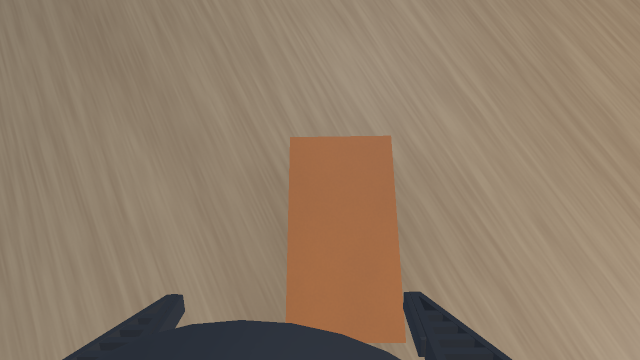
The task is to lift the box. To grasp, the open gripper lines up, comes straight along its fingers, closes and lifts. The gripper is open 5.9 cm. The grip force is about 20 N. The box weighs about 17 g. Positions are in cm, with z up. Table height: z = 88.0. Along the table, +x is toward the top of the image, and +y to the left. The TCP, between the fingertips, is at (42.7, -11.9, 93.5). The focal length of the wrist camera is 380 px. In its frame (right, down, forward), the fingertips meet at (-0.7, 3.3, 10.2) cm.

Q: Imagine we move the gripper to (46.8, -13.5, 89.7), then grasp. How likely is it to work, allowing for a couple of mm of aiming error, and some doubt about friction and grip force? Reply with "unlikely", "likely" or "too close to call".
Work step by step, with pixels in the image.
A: Open fingertips: (270, 194) and (419, 192)
Their height above the table: 1.7 cm
Way in: clear.
The fingers overlap it by 0.7 cm from their tips.
Width at the pads: 4.0 cm
Once gripped, the pads press on it head-on.
Weight: about 17 g
Center of mass: (341, 235)
The pads can hold that.
Answer: likely

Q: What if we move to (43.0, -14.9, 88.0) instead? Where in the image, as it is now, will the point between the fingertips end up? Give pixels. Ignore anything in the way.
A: (381, 296)

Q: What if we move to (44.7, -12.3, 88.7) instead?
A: (316, 250)

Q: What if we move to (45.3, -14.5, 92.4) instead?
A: (379, 213)

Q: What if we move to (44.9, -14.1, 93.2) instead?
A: (372, 222)
